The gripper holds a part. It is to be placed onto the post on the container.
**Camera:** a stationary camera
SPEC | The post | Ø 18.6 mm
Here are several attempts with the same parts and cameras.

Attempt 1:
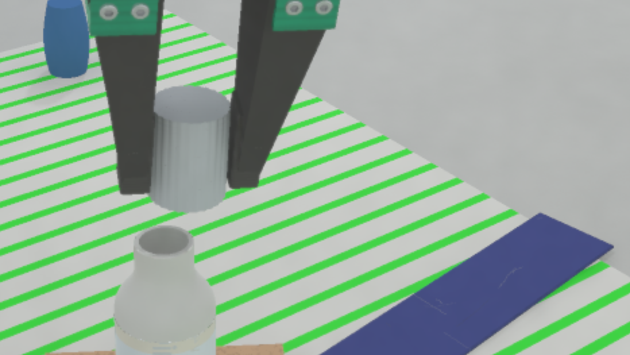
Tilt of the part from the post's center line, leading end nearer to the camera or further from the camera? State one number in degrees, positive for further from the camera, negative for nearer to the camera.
1.5
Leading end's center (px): (186, 191)
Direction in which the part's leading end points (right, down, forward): [-0.07, 0.88, 0.47]

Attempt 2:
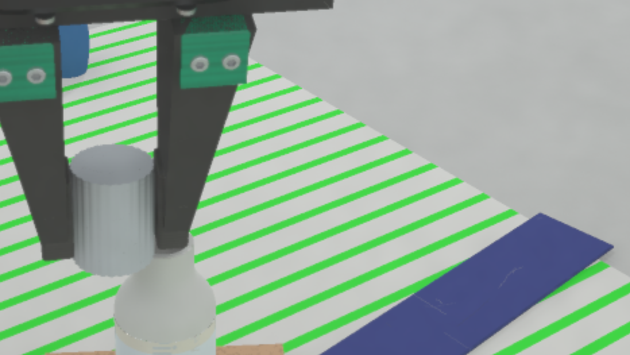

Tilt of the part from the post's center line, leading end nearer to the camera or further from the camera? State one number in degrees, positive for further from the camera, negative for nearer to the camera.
0.0
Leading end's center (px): (113, 253)
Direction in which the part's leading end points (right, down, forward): [-0.05, 0.89, 0.45]

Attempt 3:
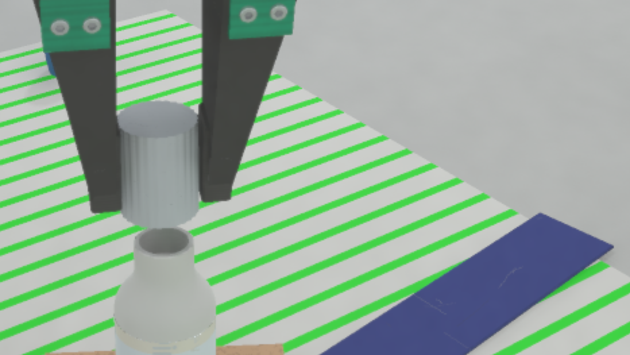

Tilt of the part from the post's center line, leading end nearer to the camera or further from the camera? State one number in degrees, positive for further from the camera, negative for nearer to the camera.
0.0
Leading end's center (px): (159, 207)
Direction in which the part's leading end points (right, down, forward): [-0.02, 0.89, 0.46]

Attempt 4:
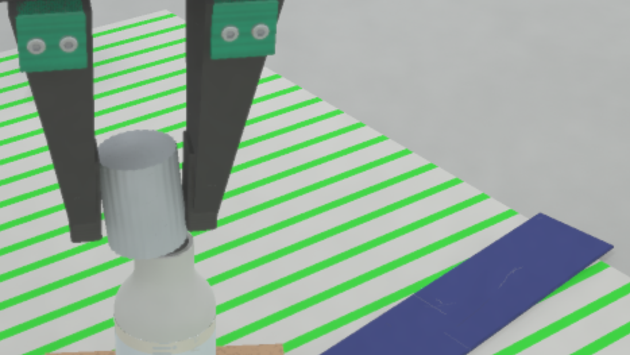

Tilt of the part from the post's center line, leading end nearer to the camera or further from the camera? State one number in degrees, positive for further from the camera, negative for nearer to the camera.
0.5
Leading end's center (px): (147, 236)
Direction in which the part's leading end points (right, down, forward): [0.07, 0.88, 0.47]

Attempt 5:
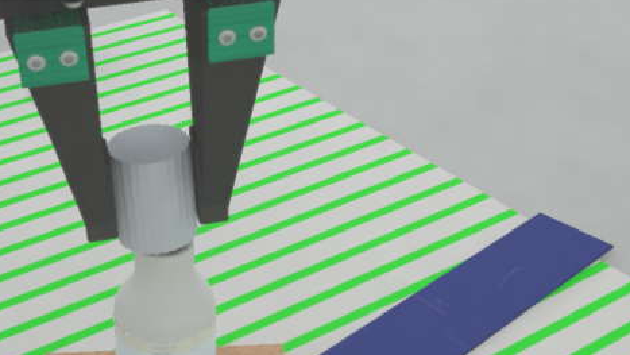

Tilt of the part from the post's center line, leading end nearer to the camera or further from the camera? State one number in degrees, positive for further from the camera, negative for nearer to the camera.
0.3
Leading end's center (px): (157, 231)
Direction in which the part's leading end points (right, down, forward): [0.05, 0.88, 0.46]
